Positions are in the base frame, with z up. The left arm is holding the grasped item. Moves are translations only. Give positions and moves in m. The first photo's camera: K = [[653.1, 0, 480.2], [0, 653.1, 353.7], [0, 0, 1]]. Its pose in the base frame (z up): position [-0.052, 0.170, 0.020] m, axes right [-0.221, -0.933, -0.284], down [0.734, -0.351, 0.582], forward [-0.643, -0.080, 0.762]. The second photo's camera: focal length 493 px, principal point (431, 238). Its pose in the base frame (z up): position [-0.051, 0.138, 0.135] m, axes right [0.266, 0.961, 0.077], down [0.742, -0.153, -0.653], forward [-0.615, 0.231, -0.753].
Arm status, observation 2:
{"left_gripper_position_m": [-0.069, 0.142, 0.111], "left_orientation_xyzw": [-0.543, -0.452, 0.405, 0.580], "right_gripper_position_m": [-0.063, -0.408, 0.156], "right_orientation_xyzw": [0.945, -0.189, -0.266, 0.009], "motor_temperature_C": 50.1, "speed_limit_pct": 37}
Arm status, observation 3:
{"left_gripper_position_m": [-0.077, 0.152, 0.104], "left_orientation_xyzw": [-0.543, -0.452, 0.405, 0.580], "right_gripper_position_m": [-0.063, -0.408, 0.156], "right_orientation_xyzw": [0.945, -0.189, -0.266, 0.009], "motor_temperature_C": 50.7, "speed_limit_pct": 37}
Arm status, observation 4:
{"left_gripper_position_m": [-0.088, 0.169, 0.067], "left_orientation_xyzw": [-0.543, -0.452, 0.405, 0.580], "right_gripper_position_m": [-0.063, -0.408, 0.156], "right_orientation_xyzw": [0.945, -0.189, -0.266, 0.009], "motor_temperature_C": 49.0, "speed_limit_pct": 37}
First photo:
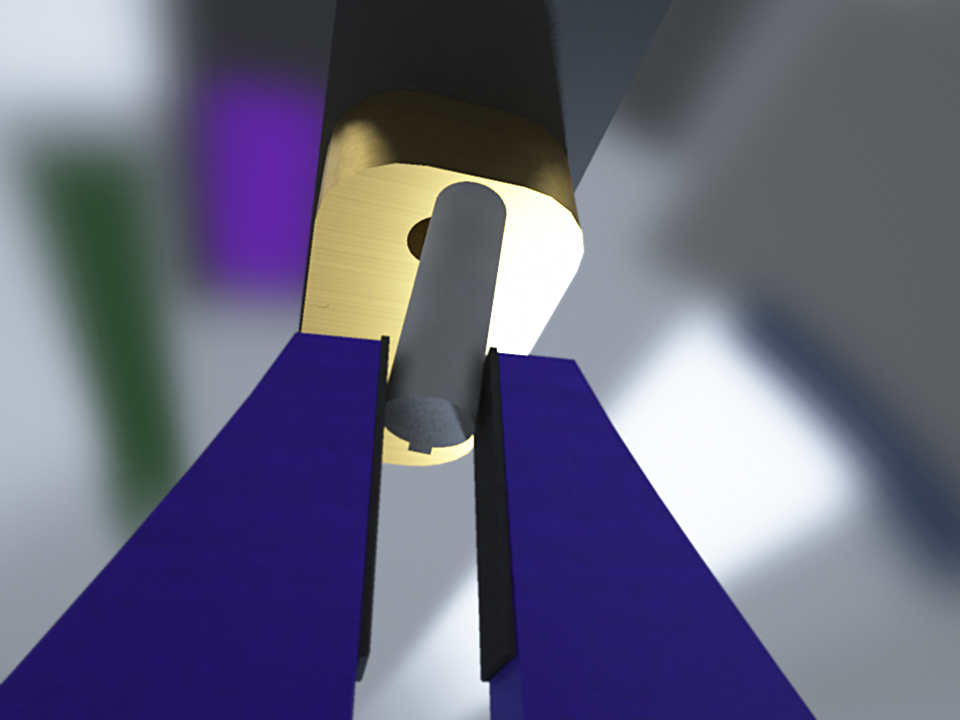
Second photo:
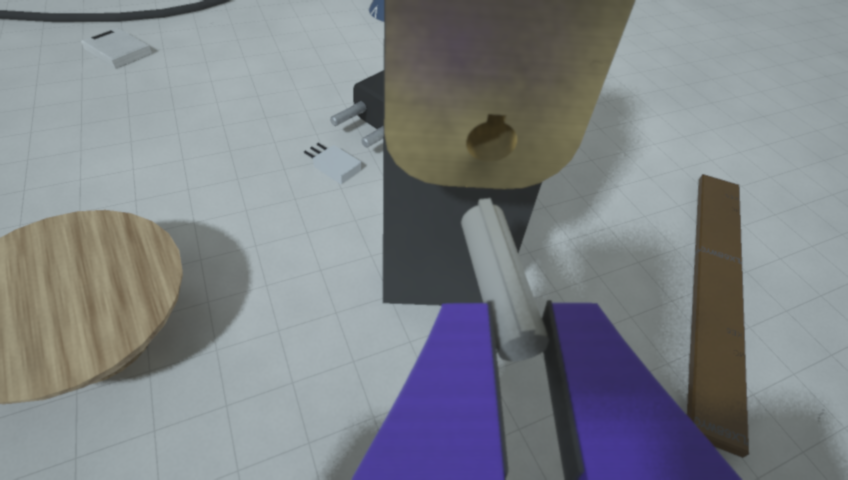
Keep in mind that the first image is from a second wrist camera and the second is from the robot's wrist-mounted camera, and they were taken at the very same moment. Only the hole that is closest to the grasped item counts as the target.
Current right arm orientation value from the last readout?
[0.945, -0.189, -0.266, 0.009]

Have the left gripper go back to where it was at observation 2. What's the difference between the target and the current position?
[0.019, -0.027, 0.044]
